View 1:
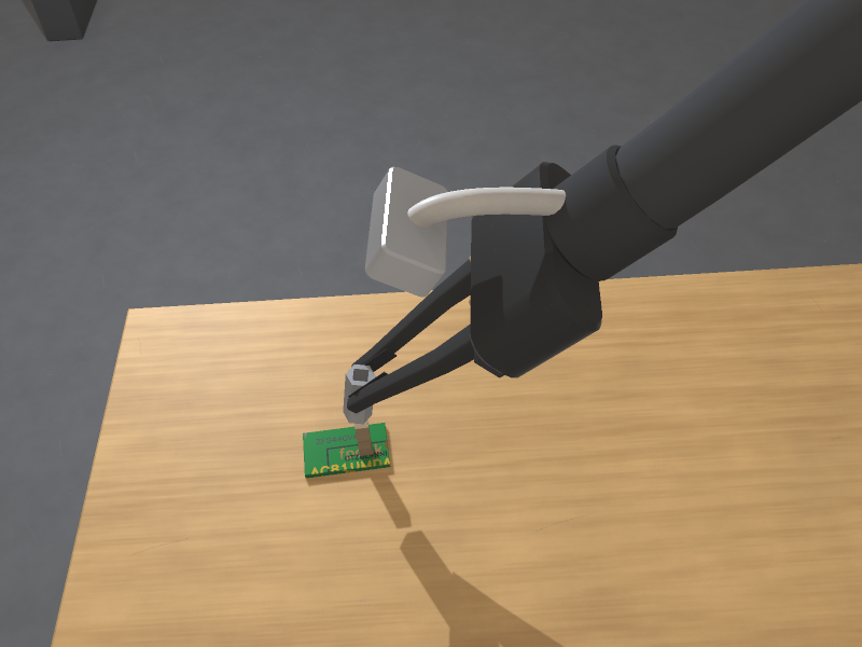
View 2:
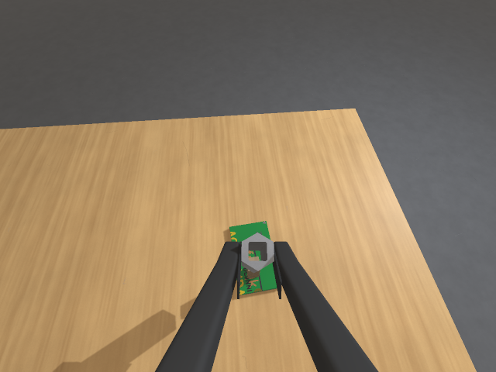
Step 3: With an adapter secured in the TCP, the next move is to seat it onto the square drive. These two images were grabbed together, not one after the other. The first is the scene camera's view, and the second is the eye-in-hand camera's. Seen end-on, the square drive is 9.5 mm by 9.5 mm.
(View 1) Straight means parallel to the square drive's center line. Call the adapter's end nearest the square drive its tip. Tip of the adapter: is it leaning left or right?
Left.
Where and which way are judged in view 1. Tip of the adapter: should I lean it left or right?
Right.
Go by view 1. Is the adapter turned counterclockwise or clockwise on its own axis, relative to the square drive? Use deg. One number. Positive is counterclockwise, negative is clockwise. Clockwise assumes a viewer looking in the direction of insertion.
-10
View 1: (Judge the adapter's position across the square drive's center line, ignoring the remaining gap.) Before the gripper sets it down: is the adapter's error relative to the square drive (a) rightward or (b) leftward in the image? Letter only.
b
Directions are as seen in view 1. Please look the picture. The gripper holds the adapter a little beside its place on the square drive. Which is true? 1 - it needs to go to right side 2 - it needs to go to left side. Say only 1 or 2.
1
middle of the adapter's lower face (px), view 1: (357, 413)
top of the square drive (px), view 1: (361, 422)
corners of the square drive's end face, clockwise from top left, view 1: (353, 418), (367, 416), (368, 427), (354, 429)
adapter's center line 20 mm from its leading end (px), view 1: (359, 395)
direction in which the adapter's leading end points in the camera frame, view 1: [-0.10, 0.67, 0.73]
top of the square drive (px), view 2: (253, 263)
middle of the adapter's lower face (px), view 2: (253, 258)
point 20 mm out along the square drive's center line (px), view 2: (254, 257)
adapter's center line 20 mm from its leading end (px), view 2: (255, 255)
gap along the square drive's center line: 11.0 mm
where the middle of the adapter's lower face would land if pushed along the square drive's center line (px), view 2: (253, 261)
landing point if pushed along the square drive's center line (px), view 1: (359, 422)
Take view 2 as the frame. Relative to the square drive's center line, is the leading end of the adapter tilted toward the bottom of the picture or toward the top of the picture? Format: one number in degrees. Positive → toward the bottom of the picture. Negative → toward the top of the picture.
-8
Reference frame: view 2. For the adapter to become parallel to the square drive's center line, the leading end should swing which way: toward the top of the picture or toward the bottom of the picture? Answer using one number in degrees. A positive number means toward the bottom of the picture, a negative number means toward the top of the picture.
8
